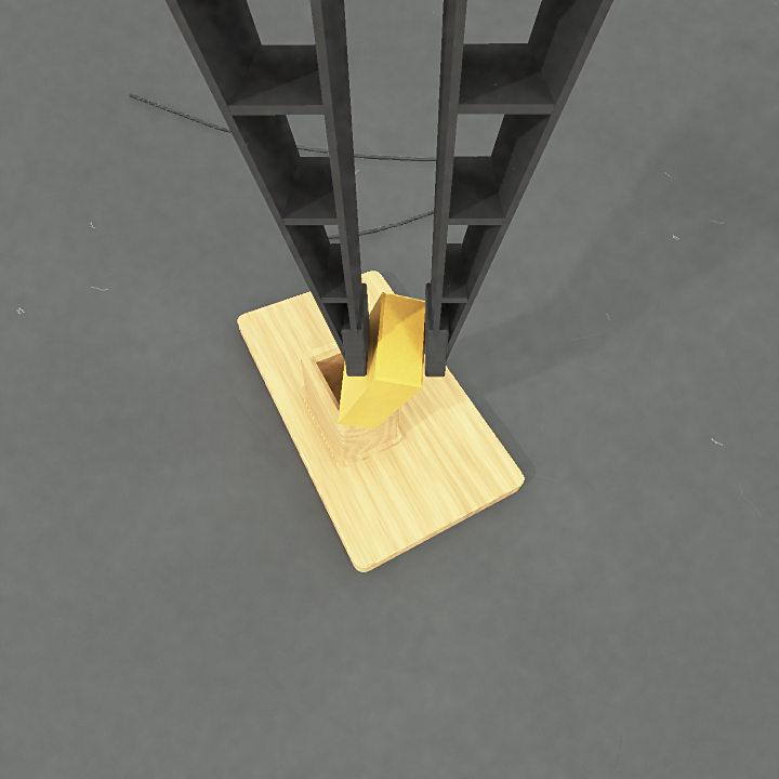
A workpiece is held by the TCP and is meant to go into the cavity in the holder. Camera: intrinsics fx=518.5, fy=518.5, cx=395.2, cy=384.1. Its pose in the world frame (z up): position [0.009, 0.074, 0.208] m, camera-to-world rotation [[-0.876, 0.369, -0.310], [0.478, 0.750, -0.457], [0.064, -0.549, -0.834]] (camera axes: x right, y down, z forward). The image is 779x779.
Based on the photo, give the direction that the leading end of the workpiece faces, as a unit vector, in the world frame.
[0.09, -0.33, -0.94]
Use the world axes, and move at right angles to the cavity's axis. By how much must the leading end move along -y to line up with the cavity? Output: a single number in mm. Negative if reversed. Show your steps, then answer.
Move right ≈ -3.8 mm, along [-0.90, 0.44, 0.00]
Move farther from the camera ≈ 8.8 mm, along [-0.44, -0.90, 0.00]
y: -3.8 × 0.44 + 8.8 × -0.9 = -9.6 mm
So: 9.6
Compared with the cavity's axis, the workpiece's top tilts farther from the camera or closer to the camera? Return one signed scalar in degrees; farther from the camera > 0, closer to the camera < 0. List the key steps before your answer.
Leading end at (359, 392)
50 mm back along its center line: (398, 342)
If it were straight, that would be at (360, 302)
The difference has a component of 33.3 px closer to the camera
At about 2.59 px/mm, that's 33.3 / 2.59 = 12.9 mm
Its top leans asin(12.9 / 50) = 15° that way, so its leading end points farther from the camera
So: -15
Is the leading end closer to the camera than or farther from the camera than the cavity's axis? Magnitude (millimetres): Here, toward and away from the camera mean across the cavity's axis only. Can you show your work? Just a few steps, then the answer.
Leading end at (359, 392), cavity at (349, 379)
Gap along the axis ≈ 4.8 mm
Pushed straight in, it lands at (359, 398)
Its miss has a component of 18.8 px closer to the camera
Scale that way ≈ 2.14 px/mm
Offset = 18.8 / 2.14 = 8.8 mm
So: closer, 8.8 mm
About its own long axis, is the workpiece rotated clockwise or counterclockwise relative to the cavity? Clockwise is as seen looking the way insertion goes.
clockwise
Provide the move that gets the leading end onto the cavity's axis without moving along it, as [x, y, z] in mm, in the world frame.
[-0.5, -9.6, 0.0]
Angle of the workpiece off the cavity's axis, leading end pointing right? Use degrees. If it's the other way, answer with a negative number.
-13
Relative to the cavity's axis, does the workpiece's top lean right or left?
right
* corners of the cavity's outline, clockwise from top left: (315, 359), (351, 345), (385, 400), (347, 417)
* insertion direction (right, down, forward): [-0.06, 0.55, 0.83]
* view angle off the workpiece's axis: 22°
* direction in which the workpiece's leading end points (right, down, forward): [-0.30, 0.30, 0.91]
